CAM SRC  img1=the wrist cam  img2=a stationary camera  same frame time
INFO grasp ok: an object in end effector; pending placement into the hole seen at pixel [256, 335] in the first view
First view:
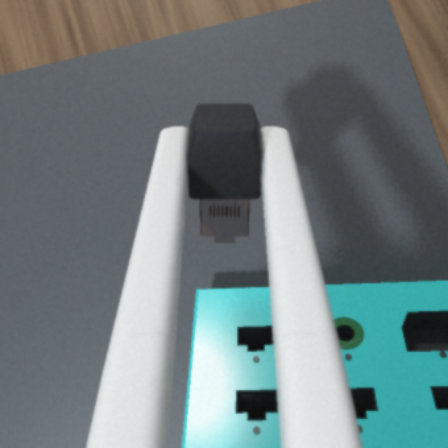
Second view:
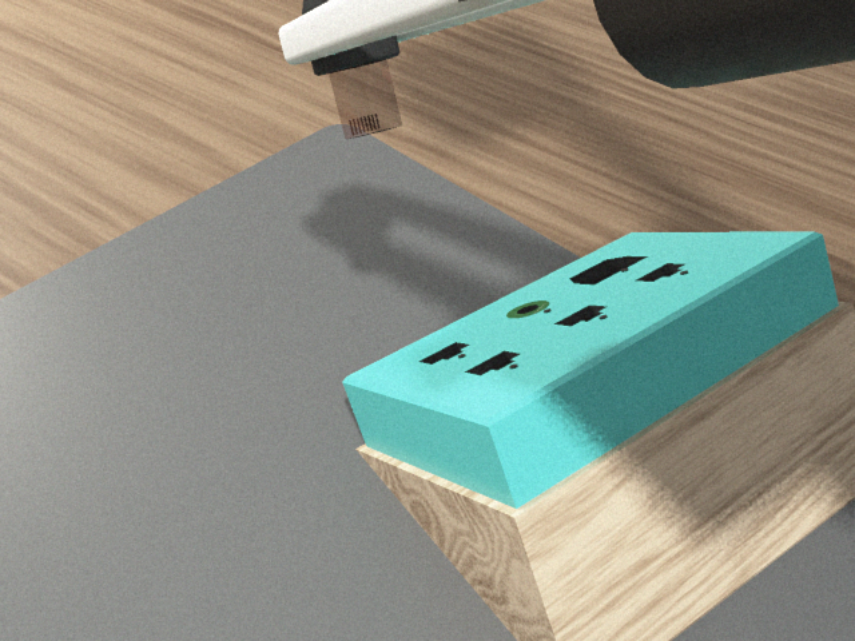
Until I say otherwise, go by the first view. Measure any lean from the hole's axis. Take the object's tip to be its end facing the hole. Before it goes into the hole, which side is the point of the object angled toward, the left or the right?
It's angled toward the left.

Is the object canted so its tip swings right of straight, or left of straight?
Left

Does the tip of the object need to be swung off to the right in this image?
Yes.

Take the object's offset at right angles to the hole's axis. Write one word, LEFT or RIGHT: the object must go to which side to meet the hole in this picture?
RIGHT

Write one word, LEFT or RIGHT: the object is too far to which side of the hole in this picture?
LEFT

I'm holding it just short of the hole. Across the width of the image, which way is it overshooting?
To the left.

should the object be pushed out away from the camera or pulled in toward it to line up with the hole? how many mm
pushed out away from the camera, 9.8 mm
